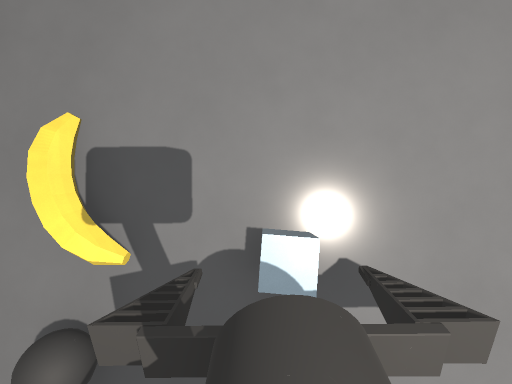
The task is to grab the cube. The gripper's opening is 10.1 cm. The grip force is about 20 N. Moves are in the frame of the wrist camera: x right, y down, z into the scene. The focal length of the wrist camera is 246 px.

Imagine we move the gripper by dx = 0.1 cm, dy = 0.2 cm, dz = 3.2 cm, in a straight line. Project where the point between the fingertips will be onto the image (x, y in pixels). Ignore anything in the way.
(276, 258)

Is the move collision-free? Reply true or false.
false
